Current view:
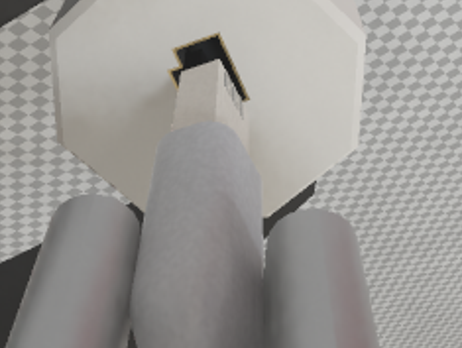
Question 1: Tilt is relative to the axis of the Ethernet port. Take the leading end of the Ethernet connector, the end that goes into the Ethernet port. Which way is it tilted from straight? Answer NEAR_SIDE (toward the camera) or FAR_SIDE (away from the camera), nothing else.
NEAR_SIDE
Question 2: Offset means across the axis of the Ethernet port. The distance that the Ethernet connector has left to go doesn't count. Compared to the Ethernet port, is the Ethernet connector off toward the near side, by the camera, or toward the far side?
Toward the far side, 1.8 mm.
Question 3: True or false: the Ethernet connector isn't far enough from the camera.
False
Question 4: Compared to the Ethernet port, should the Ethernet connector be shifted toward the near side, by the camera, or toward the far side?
Toward the near side, 1.8 mm.
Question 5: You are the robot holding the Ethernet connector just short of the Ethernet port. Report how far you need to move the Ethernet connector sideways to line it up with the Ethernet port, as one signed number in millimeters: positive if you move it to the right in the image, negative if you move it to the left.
-0.9 mm
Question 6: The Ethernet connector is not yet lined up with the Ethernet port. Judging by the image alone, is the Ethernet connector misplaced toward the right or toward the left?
Toward the right
